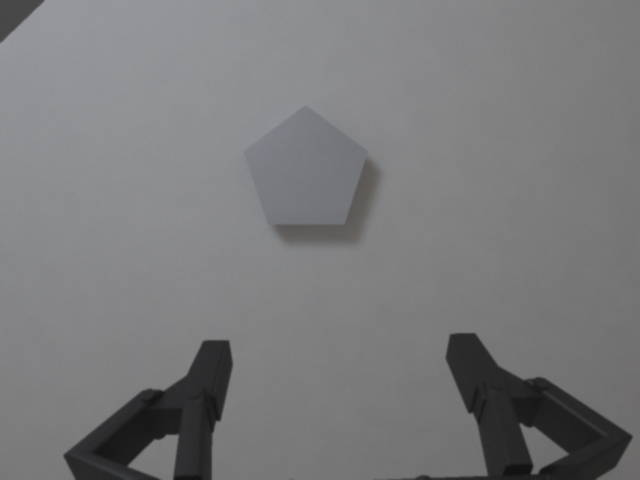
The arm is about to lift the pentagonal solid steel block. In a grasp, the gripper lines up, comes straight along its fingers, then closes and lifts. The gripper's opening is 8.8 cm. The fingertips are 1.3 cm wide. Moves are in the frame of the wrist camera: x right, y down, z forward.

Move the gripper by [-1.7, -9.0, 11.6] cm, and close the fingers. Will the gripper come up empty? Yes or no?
No

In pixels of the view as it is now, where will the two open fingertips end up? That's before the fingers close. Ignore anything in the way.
[243, 176] and [369, 173]

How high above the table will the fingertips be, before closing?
0.6 cm

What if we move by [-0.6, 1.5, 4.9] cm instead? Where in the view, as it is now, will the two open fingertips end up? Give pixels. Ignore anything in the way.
[240, 353] and [405, 349]

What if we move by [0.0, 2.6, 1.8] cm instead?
[240, 399] and [434, 393]

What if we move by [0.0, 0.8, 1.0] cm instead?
[236, 363] and [440, 357]

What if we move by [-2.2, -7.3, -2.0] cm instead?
[155, 162] and [402, 157]

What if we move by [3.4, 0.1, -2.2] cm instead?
[313, 371] and [562, 364]

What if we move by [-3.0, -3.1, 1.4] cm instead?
[171, 273] and [370, 268]

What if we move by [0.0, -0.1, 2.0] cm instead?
[241, 337] and [433, 332]

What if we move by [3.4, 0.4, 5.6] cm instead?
[316, 330] and [475, 326]
